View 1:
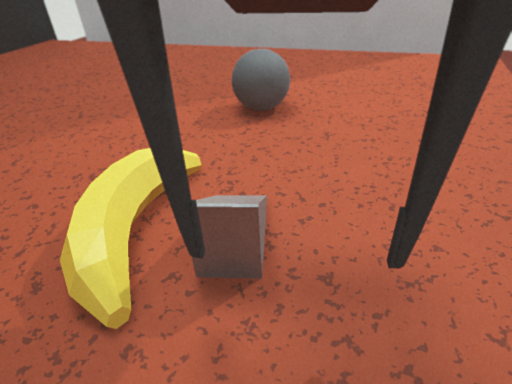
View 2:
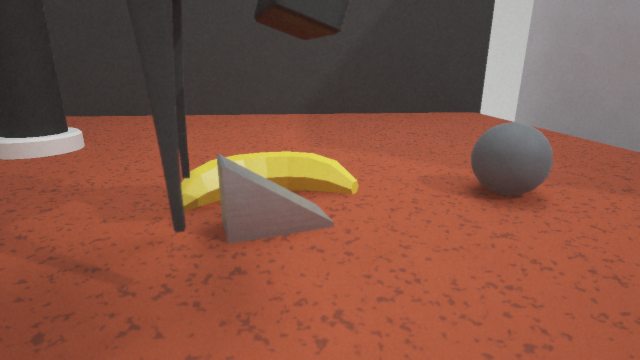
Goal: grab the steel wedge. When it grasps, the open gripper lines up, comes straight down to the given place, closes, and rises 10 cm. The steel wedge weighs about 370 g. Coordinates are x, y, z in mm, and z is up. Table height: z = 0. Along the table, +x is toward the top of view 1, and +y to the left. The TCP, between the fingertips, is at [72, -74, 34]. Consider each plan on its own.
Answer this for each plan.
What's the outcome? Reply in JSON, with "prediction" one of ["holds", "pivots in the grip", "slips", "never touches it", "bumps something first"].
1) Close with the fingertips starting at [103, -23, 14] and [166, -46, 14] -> {"prediction": "slips"}
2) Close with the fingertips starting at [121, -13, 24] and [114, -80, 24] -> {"prediction": "holds"}
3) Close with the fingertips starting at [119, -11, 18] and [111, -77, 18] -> {"prediction": "holds"}
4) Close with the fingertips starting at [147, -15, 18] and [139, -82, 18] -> {"prediction": "never touches it"}
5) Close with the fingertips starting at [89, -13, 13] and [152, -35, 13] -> {"prediction": "slips"}
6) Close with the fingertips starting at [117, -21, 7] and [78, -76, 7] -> {"prediction": "slips"}
